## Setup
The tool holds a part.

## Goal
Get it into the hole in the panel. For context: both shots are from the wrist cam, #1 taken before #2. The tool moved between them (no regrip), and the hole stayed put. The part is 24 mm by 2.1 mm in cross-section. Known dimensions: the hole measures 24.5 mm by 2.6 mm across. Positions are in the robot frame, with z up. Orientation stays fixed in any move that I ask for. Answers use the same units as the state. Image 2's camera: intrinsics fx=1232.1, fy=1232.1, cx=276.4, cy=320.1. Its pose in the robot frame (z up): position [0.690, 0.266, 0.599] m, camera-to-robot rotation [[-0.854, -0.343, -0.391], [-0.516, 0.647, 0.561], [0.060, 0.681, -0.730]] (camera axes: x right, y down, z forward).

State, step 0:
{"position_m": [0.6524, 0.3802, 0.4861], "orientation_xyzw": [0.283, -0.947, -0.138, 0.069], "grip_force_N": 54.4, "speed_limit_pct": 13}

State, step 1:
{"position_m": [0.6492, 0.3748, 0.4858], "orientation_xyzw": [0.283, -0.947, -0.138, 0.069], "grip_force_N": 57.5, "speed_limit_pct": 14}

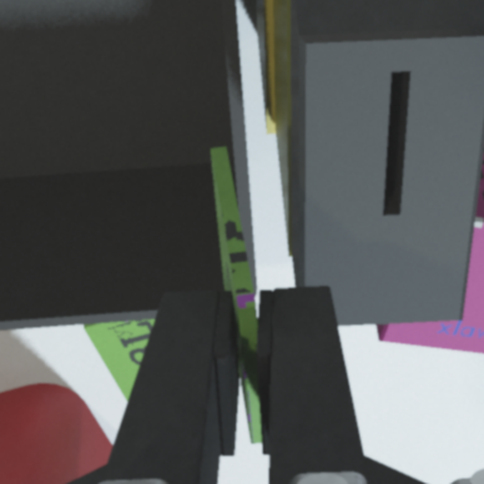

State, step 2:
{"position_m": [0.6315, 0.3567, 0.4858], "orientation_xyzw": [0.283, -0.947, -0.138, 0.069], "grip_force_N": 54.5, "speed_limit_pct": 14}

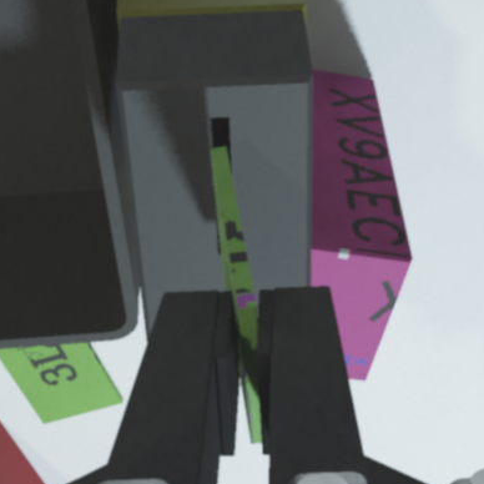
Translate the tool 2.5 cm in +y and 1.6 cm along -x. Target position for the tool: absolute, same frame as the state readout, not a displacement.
[0.6155, 0.3817, 0.4858]
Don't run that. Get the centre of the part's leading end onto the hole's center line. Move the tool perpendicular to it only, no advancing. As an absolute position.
[0.6315, 0.3567, 0.4858]
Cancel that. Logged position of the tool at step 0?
[0.6524, 0.3802, 0.4861]
